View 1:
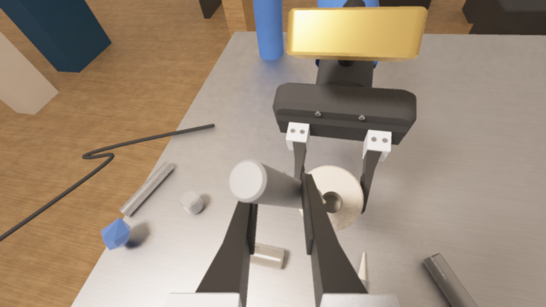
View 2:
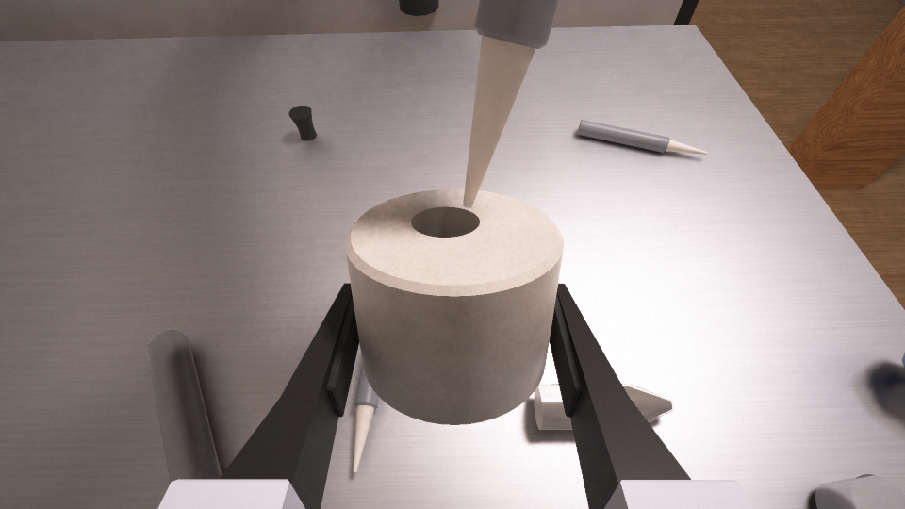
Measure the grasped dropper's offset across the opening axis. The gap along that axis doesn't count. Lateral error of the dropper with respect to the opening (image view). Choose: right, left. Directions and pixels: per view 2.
Right

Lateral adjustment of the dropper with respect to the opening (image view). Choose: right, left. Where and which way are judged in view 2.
Left

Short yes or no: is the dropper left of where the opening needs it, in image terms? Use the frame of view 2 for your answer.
No

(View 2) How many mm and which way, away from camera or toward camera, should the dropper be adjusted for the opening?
1 mm toward the camera.

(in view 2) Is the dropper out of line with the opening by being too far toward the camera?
No

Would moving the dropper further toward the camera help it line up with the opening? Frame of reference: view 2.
Yes

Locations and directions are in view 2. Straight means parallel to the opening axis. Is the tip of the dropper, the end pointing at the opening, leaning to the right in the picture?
No

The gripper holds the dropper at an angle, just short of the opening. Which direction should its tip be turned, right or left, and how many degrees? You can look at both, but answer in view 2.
Right, 12 degrees

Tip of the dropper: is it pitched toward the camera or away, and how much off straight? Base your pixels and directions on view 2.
Toward, 2°

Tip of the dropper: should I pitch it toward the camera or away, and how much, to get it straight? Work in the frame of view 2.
Away, 2°

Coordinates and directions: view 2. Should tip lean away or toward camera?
away
